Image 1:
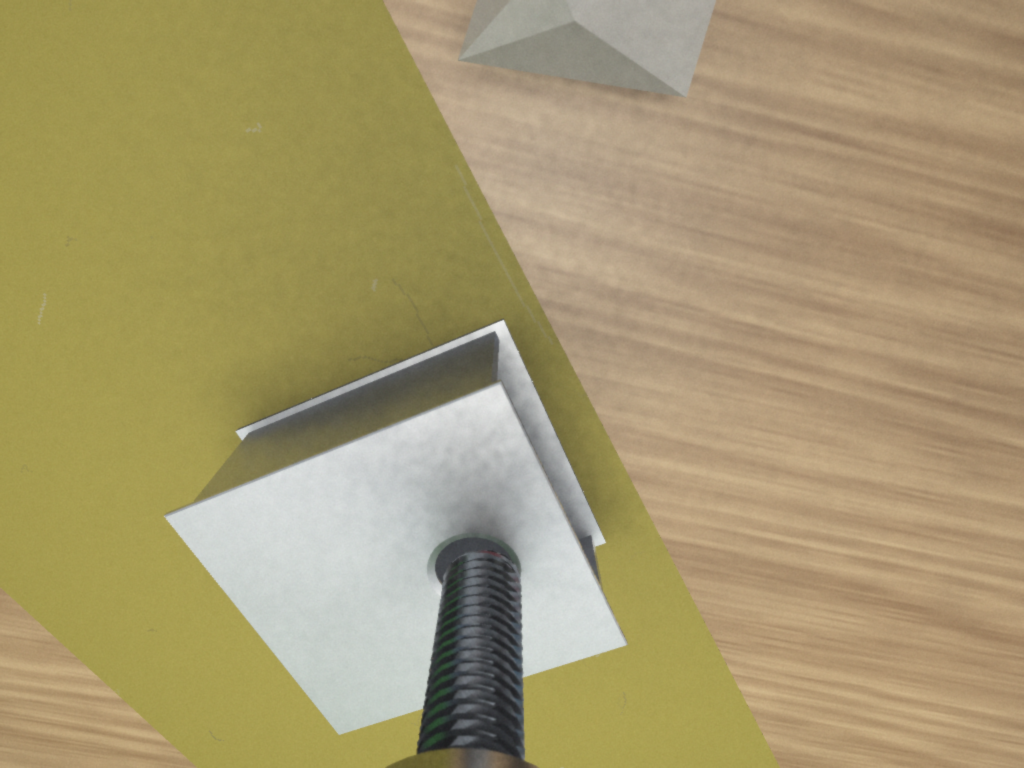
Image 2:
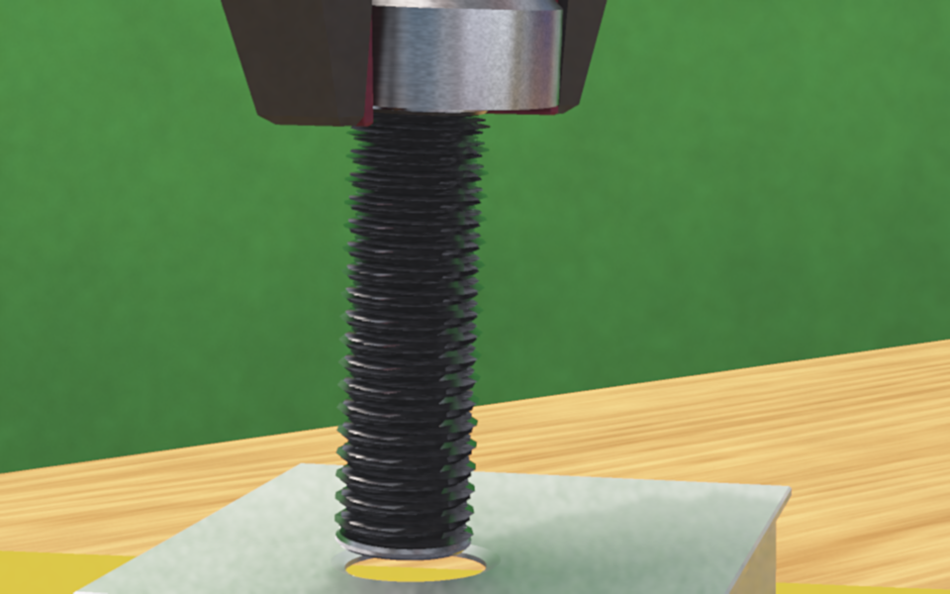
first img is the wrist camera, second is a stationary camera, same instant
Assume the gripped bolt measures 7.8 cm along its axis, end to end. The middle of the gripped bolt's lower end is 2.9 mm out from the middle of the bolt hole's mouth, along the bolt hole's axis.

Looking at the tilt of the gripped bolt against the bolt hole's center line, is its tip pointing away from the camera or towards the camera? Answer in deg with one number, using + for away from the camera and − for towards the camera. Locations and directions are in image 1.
+4
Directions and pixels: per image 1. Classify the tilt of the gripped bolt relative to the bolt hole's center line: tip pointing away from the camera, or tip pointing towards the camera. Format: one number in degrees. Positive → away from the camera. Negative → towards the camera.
+4
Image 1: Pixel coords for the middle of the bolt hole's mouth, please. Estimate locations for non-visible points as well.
(474, 571)
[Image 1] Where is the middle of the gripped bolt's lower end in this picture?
(482, 580)
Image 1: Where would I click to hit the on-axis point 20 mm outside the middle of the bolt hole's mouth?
(469, 631)
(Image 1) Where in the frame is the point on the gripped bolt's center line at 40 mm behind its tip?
(473, 714)
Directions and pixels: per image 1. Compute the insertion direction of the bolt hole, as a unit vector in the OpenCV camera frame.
[0.00, -0.41, 0.91]
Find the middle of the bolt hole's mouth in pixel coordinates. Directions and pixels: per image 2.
(415, 560)
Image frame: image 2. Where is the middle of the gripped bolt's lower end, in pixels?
(403, 542)
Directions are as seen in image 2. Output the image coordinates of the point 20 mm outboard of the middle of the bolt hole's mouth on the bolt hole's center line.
(414, 421)
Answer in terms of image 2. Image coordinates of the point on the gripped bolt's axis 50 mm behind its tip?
(416, 190)
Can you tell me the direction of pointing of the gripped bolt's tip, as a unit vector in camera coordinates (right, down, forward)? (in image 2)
[-0.04, 0.99, 0.16]
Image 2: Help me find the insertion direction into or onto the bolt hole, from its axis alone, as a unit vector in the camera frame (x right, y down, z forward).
[0.01, 0.99, 0.12]
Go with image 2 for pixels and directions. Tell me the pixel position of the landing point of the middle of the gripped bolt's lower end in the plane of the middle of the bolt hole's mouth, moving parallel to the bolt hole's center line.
(403, 563)
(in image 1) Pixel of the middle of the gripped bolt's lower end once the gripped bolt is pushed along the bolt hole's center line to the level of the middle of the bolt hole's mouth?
(483, 572)
